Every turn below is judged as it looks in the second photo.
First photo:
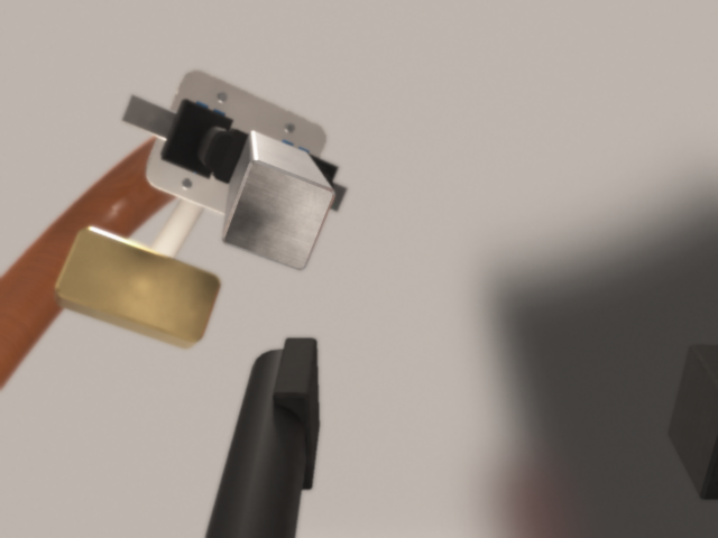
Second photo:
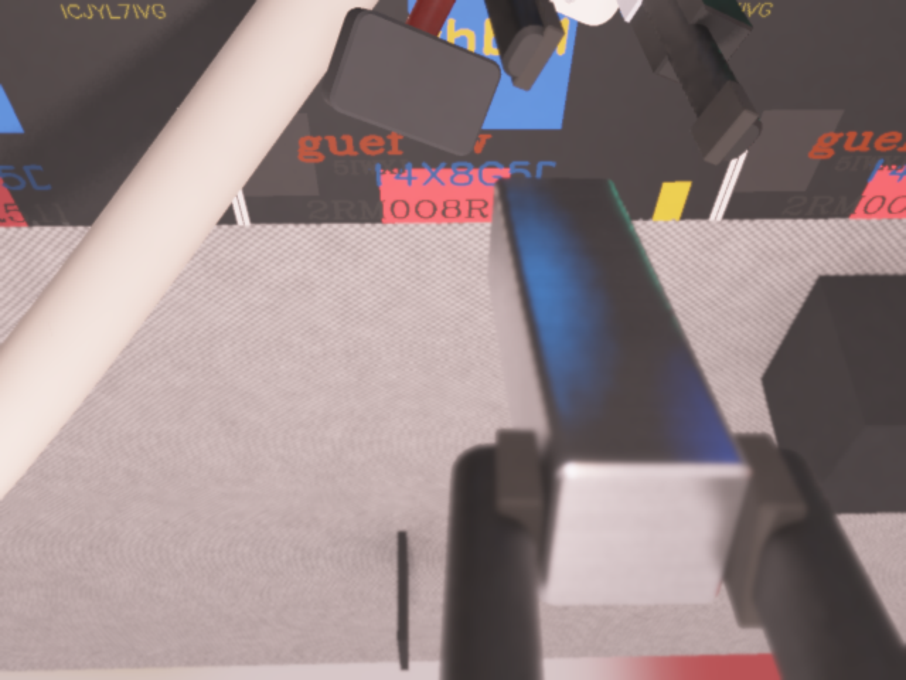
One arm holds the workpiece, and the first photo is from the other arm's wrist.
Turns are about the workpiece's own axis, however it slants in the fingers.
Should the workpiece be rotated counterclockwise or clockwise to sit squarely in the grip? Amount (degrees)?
Counterclockwise, 3°
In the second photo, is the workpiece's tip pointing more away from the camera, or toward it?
Away
